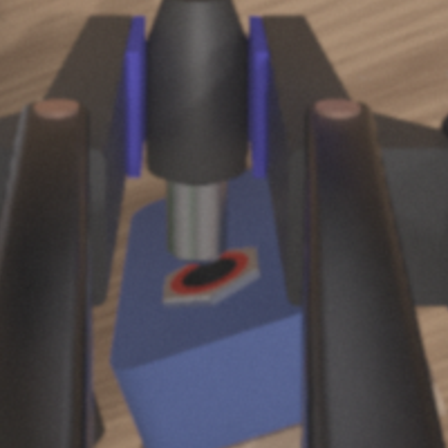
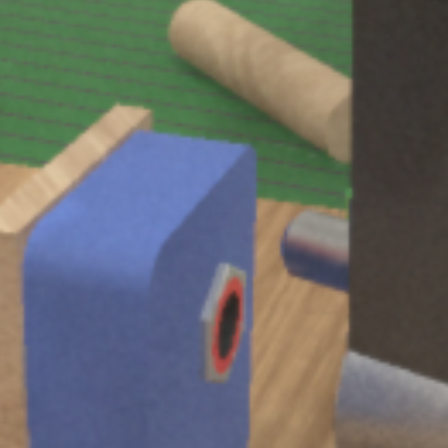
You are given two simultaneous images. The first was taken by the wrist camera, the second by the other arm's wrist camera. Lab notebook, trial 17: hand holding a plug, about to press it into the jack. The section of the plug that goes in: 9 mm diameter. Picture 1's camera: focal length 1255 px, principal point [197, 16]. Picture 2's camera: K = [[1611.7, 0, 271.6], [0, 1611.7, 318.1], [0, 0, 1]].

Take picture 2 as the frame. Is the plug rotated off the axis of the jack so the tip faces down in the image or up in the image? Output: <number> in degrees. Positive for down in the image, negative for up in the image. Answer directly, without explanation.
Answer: -8
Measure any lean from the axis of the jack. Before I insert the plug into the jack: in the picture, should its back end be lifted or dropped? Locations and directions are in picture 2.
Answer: Lifted
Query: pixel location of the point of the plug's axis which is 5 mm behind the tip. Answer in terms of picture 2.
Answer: [326, 250]
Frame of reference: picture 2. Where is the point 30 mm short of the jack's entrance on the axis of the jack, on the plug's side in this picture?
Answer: [445, 361]
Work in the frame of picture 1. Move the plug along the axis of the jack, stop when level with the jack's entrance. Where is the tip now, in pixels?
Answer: [217, 310]
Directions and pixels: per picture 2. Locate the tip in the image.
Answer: [294, 240]
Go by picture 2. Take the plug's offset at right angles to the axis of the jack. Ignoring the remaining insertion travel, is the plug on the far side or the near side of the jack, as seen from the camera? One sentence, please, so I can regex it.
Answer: It is on the near side.
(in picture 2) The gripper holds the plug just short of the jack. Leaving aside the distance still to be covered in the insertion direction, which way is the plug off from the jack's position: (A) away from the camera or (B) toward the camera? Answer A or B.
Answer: B
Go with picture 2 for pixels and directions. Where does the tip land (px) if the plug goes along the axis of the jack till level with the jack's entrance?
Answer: [227, 230]
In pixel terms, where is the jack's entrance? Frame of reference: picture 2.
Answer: [228, 325]
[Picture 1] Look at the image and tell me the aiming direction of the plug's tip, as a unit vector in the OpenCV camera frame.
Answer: [0.00, 0.97, 0.23]
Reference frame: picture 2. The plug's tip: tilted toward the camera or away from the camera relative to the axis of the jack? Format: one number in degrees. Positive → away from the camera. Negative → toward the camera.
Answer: +18
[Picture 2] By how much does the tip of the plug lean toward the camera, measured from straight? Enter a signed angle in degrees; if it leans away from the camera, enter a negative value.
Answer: -18°
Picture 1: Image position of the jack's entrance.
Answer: [209, 272]
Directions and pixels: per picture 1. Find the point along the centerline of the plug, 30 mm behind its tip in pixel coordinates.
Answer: [197, 59]
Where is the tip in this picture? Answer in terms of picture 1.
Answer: [197, 255]
